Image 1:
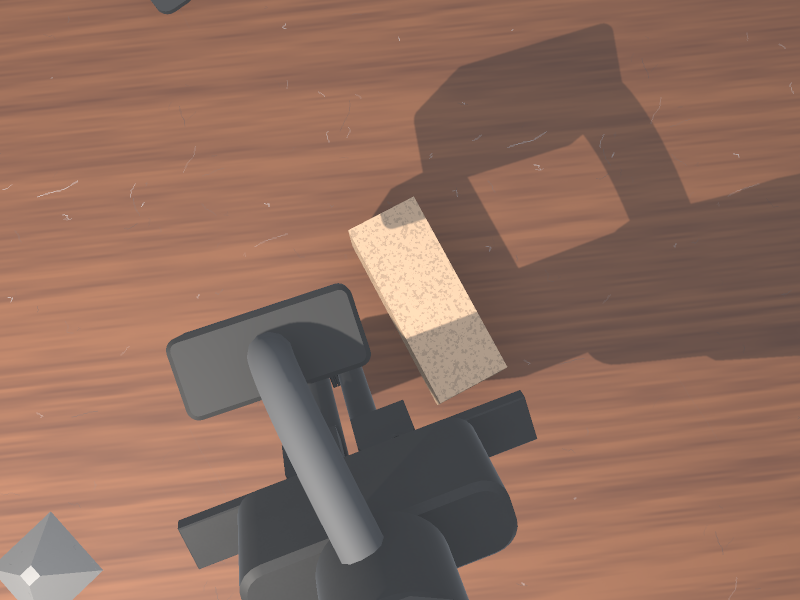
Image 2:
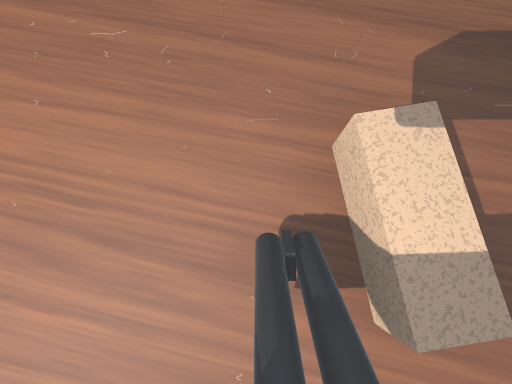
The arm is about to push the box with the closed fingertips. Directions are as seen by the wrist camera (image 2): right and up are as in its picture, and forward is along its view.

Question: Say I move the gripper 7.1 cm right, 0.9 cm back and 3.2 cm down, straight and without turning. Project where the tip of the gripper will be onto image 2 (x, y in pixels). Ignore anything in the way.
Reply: (469, 328)

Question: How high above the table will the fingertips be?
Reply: 1.5 cm

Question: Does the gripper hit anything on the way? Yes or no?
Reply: Yes
